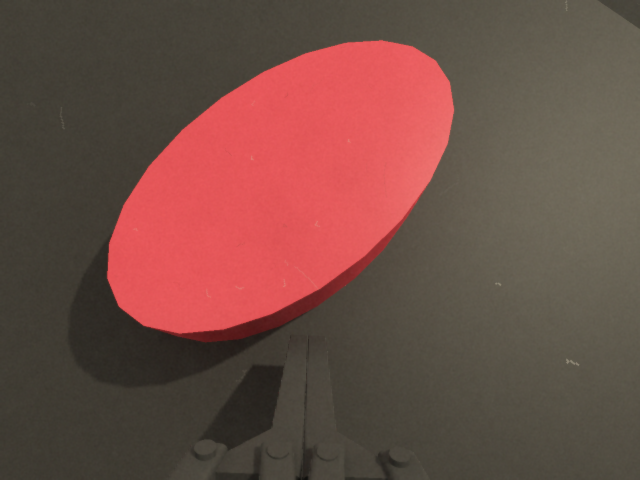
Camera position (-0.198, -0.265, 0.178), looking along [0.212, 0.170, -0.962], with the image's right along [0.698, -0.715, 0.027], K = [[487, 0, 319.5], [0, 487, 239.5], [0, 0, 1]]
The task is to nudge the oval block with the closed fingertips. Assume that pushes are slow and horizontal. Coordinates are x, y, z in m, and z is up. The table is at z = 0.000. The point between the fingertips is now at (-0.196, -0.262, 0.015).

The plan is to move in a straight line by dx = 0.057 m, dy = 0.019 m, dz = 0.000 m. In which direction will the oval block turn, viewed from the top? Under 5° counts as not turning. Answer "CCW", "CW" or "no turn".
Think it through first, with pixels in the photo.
The push goes from (306, 366) to (381, 210).
In the photo, it goes mostly up.
The center of mass is at (291, 194). Projected to the push's height, it's at (292, 198).
The push's line passes right of the center of mass.
Pushing up, right of the center of mass, turns it counterclockwise.
Answer: CCW
